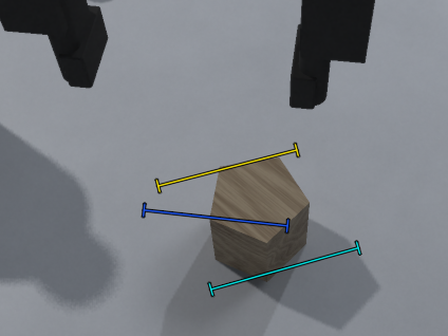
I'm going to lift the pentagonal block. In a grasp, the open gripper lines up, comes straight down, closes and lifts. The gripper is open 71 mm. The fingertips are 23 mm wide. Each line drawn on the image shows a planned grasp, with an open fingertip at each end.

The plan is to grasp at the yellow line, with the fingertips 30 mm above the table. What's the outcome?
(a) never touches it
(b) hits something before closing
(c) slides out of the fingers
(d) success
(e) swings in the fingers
d
